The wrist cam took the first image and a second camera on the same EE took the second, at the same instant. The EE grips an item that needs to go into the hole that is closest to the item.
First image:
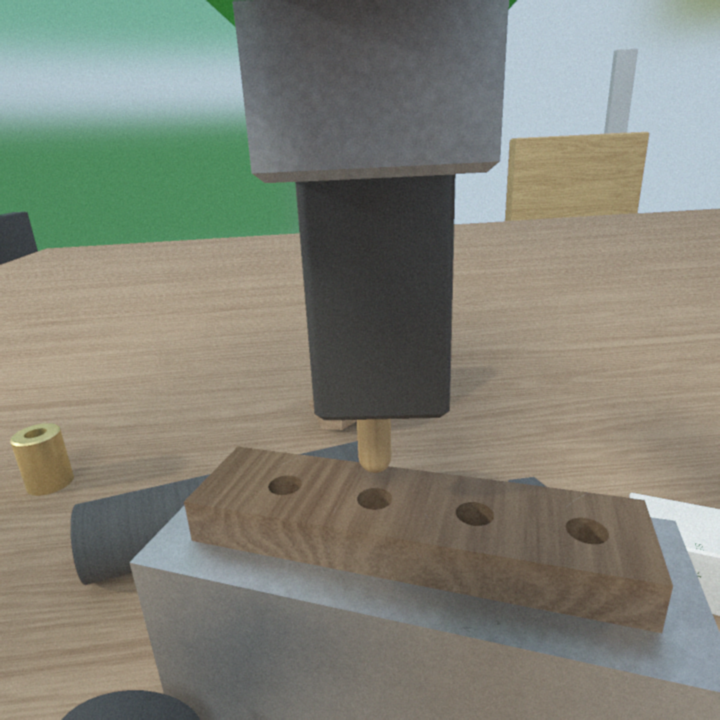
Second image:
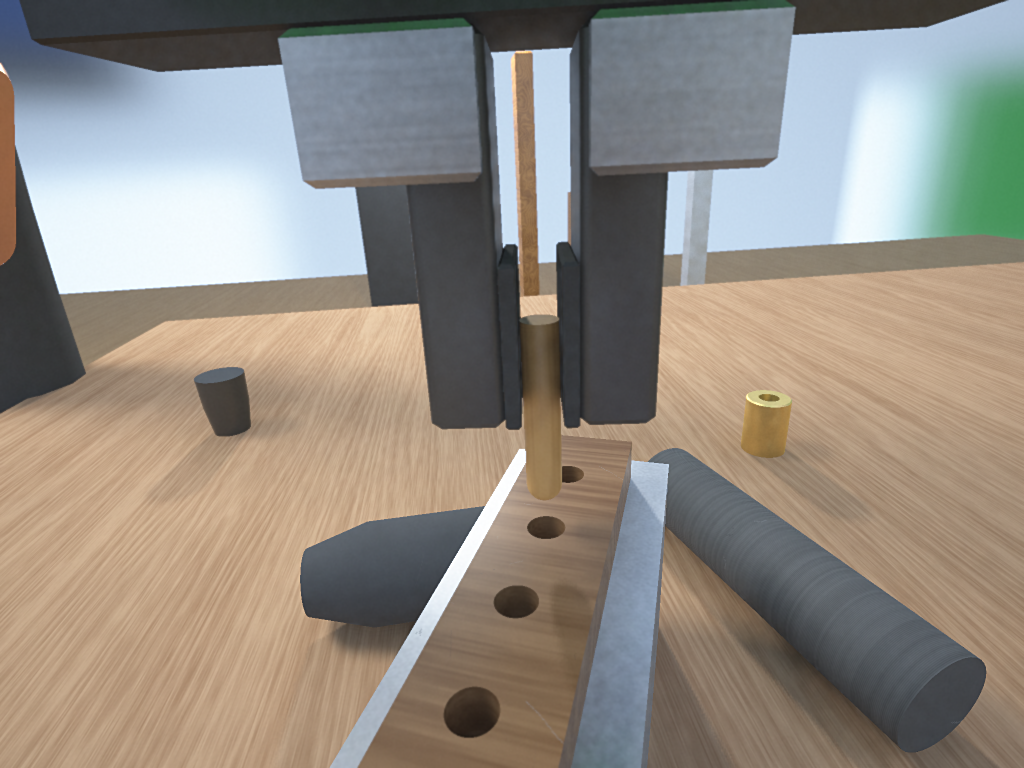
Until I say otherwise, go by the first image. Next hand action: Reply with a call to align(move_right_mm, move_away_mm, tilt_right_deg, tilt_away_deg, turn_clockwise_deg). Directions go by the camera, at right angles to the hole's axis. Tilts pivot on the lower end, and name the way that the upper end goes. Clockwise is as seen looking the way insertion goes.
align(-0.3, 0.1, 0, 0, 0)
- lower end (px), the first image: [375, 469]
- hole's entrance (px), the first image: [374, 498]
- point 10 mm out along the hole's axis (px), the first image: [372, 451]
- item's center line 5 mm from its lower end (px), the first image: [374, 445]
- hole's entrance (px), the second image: [546, 527]
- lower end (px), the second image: [544, 497]
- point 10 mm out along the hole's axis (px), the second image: [544, 476]
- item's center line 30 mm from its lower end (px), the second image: [539, 324]
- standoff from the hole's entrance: 0.0063 m
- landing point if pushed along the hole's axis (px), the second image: [545, 528]
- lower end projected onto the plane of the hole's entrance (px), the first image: [376, 498]
